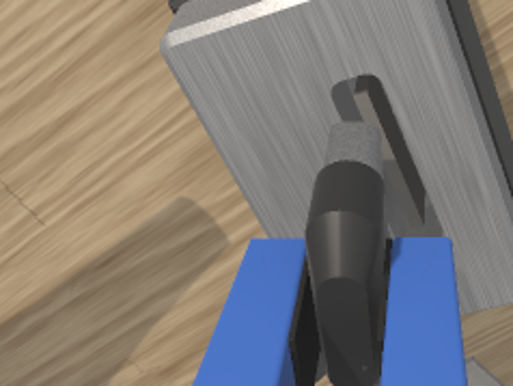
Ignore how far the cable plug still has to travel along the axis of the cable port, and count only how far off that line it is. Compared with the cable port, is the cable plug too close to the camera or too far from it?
Too far

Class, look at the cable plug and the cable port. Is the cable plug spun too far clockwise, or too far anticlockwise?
clockwise

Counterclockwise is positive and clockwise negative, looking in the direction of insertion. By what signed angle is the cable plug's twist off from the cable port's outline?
-18°

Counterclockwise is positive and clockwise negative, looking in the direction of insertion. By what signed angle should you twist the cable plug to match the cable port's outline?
+18°

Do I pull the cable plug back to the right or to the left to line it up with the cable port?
right

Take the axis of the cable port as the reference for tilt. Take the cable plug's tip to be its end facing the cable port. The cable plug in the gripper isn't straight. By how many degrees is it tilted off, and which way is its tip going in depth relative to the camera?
2°, tip toward the camera

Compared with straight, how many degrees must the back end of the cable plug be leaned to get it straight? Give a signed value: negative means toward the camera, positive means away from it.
-2°
